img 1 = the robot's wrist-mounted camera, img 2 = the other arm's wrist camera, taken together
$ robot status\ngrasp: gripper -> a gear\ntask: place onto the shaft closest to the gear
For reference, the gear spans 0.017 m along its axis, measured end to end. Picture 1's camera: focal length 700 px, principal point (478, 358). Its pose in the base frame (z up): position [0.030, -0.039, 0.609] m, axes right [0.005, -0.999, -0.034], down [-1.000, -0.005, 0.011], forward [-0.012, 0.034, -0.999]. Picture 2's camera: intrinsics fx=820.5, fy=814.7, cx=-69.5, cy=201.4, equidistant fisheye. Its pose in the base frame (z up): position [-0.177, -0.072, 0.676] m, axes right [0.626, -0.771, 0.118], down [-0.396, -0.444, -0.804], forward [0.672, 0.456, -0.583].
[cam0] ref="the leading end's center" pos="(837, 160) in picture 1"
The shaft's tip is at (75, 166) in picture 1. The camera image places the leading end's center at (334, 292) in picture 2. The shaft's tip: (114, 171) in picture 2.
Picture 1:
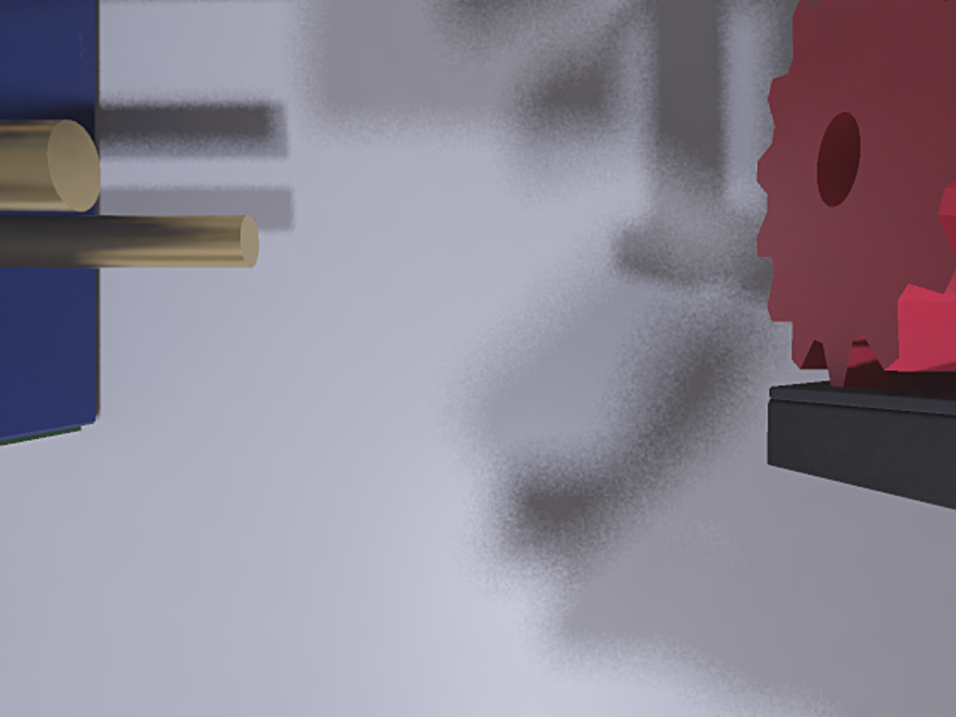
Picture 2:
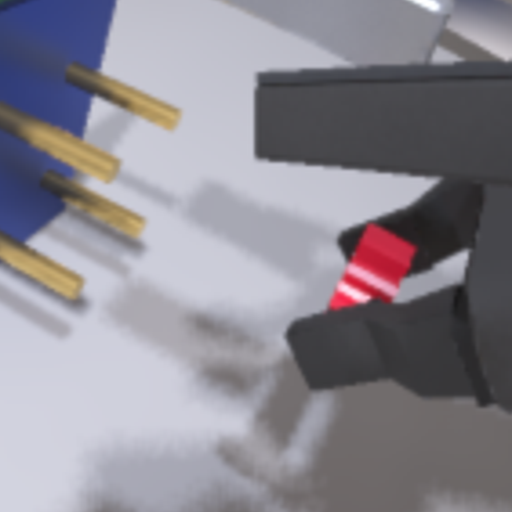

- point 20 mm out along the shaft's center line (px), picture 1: (253, 165)
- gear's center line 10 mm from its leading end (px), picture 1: (929, 159)
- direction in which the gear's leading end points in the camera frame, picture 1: [-1.00, -0.01, 0.03]
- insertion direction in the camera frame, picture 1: [-1.00, -0.01, 0.03]
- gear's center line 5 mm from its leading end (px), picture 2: (347, 299)
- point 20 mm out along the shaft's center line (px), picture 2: (164, 197)
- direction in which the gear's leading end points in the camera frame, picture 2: [-0.77, -0.44, 0.46]
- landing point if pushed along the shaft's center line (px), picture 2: (113, 176)
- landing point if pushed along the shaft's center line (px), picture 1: (89, 163)
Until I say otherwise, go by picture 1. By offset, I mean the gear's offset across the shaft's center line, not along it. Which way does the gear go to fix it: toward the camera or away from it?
Toward the camera, 2.7 mm.
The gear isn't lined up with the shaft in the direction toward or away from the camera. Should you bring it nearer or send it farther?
Nearer
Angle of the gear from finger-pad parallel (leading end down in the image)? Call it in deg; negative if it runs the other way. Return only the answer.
0
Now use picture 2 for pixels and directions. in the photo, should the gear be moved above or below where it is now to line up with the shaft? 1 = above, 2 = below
1
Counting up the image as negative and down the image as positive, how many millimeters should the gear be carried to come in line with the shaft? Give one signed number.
-1.6 mm
